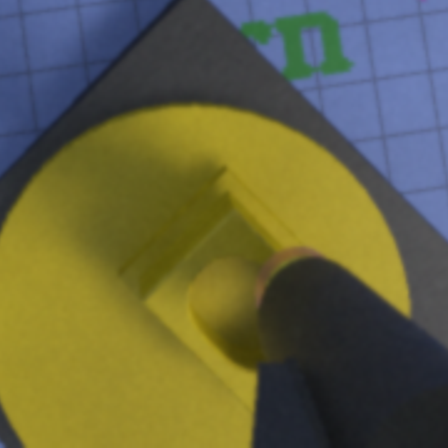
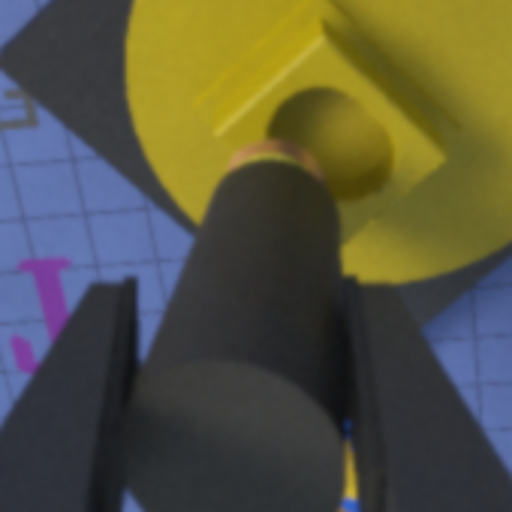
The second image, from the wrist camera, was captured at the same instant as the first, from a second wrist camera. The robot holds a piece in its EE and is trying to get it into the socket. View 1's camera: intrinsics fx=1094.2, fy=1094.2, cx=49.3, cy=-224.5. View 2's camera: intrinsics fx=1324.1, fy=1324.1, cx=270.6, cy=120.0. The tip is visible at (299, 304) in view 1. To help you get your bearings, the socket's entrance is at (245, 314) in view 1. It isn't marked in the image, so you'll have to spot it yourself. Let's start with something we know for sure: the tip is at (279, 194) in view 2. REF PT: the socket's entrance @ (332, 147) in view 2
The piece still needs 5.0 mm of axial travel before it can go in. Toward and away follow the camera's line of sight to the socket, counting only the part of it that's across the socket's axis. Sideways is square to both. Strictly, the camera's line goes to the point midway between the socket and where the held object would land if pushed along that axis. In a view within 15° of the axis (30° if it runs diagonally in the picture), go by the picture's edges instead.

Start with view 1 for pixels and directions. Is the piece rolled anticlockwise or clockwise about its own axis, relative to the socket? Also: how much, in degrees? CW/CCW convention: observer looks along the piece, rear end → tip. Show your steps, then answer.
Across its tip, its midline runs from (261, 316) to (338, 291)
Matched to the socket, that would run from (271, 335) to (327, 273)
So it's rolled about 30° clockwise
Final answer: 30° clockwise

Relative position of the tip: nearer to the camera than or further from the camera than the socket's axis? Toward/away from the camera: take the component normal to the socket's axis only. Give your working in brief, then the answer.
View 1: tip at (299, 304), socket at (245, 314)
View 2: tip at (279, 194), socket at (332, 147)
Let g be the gap along the axis, d the offset away from view 1's camera, and s the offset to the right in view 1
s ≈ 7.4 mm
In view 1 it looks 0.8 mm out along the axis: 0.45 g + 0.89 d - 0.04 s = 0.8
In view 2 it looks 4.7 mm out along the axis: 0.44 g - 0.88 d + 0.18 s = 4.7
Solving: g = 5.0 mm, d = -1.3 mm
Final answer: Nearer

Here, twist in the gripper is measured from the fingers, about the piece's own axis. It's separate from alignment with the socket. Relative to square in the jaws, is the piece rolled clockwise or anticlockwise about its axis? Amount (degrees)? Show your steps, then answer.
Across its tip, its midline runs from (261, 316) to (338, 291)
Square in the fingers, that would run from (259, 305) to (339, 302)
So it's rolled about 15° anticlockwise
Final answer: 15° anticlockwise

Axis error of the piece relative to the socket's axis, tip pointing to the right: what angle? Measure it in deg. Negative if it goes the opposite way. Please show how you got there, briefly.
Tip at (299, 304)
30 mm back along its center line: (390, 419)
If it were straight, that would be at (358, 436)
The difference has a component of 36.5 px to the right
At about 9.4 px/mm, that's 36.5 / 9.4 = 3.9 mm
Its rear end leans asin(3.9 / 30) = 7° that way, so its tip points to the left
Final answer: -7

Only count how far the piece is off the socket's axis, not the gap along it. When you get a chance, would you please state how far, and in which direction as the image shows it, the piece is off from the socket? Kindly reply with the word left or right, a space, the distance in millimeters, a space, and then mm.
right 7.4 mm
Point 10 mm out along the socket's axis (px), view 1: (257, 351)
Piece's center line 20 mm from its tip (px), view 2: (262, 291)
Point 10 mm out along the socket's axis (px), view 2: (337, 185)
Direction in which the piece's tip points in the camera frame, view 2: [0.10, -0.46, 0.88]
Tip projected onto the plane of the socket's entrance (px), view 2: (278, 175)
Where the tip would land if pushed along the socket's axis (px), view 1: (292, 287)
